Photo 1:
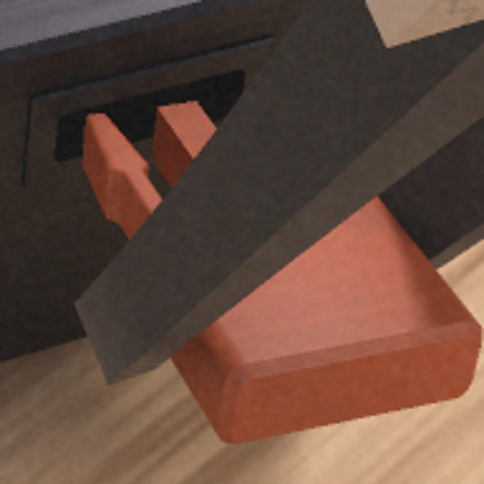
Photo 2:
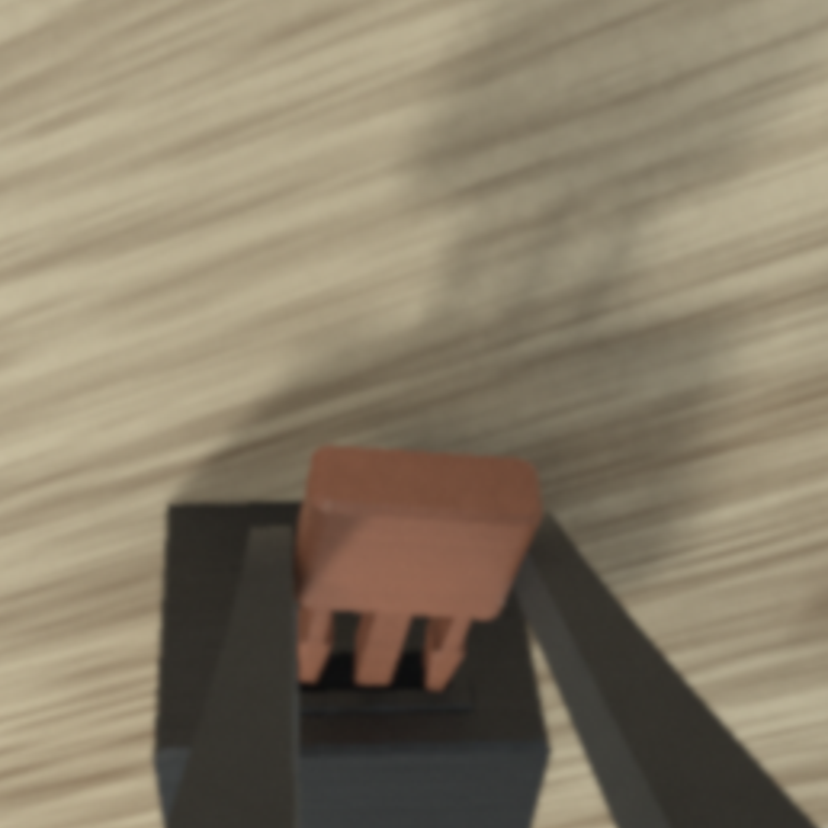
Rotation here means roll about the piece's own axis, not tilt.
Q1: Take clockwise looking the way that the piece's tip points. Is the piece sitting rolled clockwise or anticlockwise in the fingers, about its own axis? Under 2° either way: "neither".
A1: Clockwise
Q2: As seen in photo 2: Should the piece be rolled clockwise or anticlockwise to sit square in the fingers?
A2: Anticlockwise
